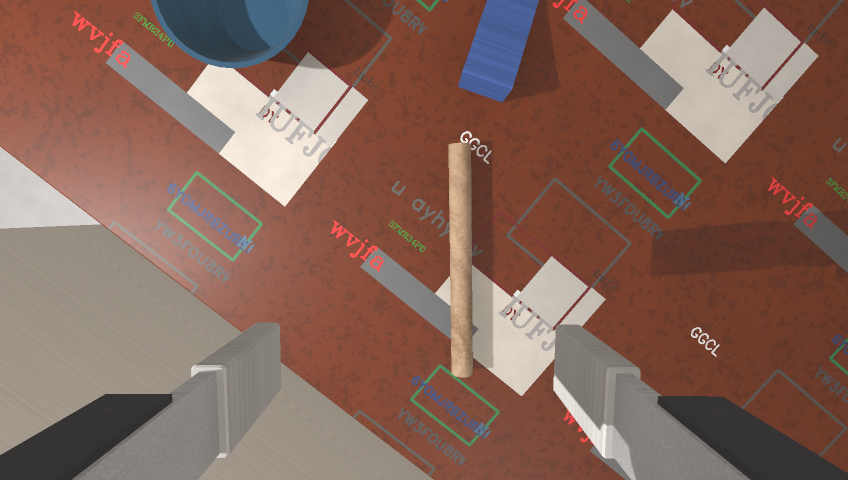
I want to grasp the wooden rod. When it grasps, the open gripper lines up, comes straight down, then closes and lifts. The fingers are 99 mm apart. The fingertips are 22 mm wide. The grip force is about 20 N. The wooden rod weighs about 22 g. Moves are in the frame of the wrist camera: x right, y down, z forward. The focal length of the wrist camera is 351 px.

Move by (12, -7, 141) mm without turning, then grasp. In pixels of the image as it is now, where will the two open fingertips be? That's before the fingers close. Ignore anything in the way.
(372, 286) and (502, 287)

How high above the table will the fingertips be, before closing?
6 mm

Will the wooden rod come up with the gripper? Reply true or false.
true
